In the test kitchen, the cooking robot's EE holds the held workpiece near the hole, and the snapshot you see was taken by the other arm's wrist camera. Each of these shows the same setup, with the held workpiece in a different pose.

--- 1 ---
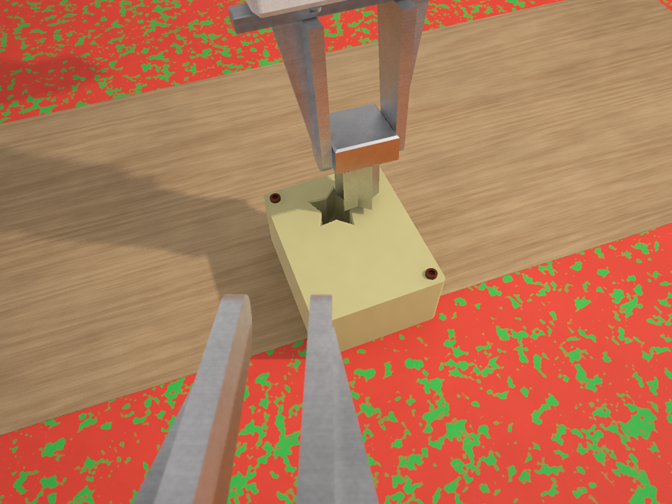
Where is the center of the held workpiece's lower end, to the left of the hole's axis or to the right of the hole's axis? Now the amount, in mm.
Right, 11.4 mm
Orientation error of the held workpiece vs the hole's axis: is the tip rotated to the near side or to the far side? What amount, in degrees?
Near side, 8.1°
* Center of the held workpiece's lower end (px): x=357, y=197
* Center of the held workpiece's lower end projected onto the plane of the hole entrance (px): x=357, y=200

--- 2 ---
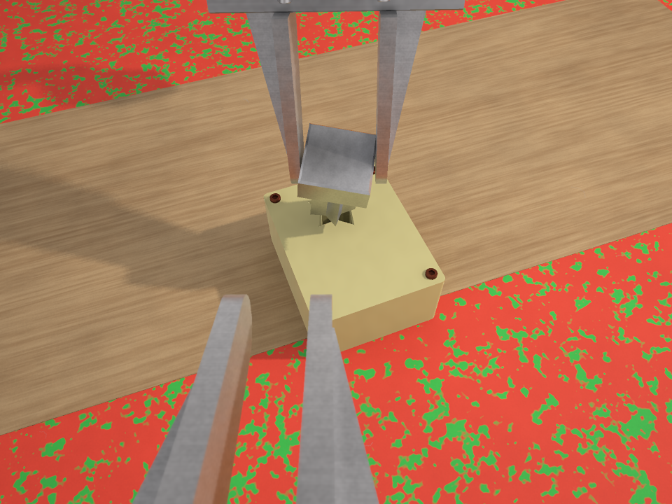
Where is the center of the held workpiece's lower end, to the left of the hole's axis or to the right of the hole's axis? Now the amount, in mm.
Left, 1.9 mm
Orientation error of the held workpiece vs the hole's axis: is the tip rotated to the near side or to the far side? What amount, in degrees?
Far side, 12.5°
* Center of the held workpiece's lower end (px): x=331, y=205
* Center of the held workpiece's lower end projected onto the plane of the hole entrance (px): x=331, y=216

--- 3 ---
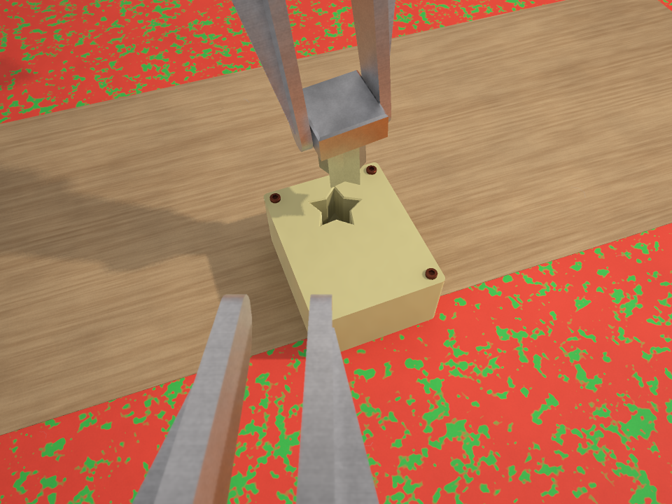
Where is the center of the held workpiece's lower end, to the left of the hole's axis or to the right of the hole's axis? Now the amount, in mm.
Right, 4.2 mm
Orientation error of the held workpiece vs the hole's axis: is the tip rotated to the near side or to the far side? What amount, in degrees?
Far side, 4.5°
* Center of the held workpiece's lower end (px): x=343, y=170
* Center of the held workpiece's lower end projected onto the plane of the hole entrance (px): x=343, y=204

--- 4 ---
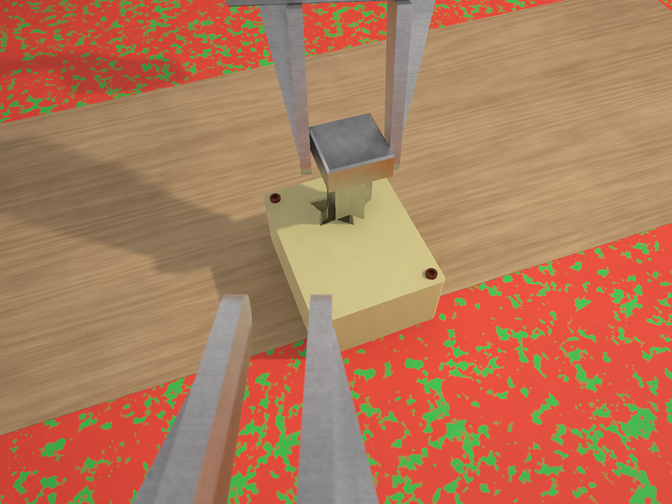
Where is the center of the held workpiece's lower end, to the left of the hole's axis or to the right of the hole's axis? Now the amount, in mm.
Right, 7.1 mm
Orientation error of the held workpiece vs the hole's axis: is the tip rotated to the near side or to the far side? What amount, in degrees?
Near side, 0.1°
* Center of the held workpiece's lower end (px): x=349, y=204
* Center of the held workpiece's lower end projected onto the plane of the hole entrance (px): x=349, y=210

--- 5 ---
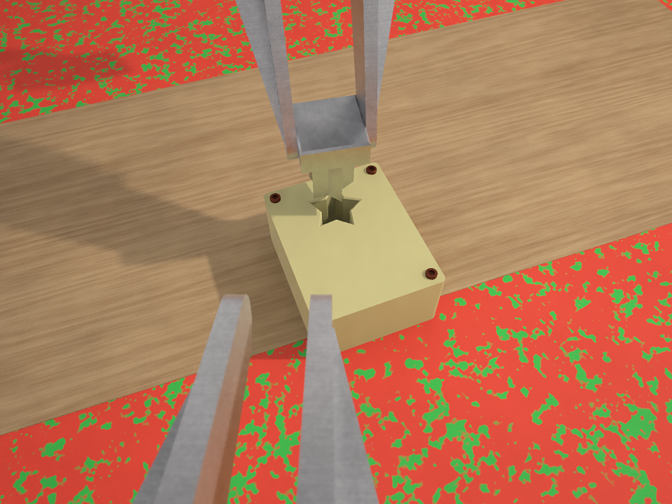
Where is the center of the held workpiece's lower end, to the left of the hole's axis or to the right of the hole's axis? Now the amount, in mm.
Left, 2.3 mm
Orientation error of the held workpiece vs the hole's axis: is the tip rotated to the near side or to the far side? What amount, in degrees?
Far side, 4.5°
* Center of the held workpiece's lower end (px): x=330, y=184
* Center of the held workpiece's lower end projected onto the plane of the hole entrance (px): x=330, y=201

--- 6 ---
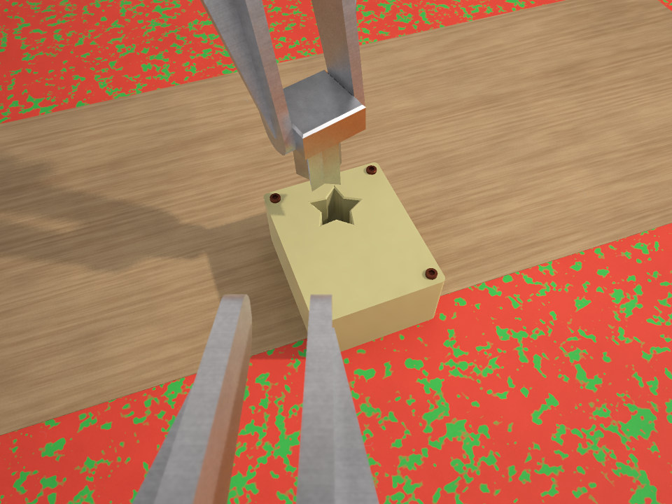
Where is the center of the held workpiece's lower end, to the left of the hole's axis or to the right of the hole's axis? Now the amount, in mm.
Left, 6.5 mm
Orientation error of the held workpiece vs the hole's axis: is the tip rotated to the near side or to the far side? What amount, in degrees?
Far side, 0.4°
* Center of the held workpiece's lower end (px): x=321, y=173
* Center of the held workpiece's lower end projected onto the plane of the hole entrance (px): x=322, y=207

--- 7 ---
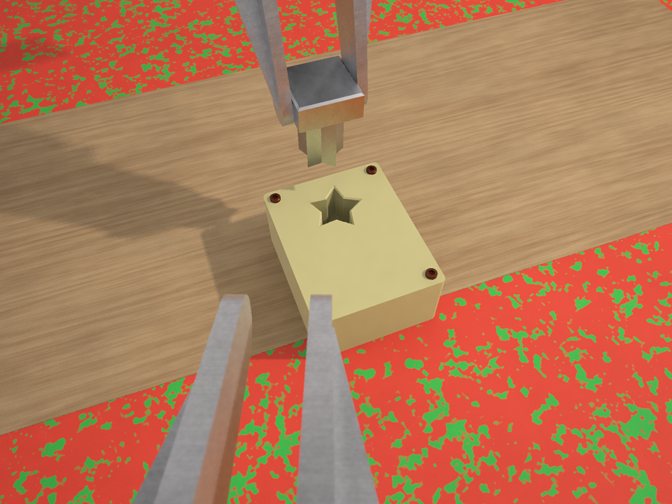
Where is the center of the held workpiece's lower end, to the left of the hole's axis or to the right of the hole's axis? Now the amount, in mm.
Left, 6.2 mm
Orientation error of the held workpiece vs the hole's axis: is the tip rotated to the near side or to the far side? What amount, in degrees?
Near side, 0.5°
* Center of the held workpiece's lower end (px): x=321, y=153
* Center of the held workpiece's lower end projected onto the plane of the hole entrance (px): x=322, y=180
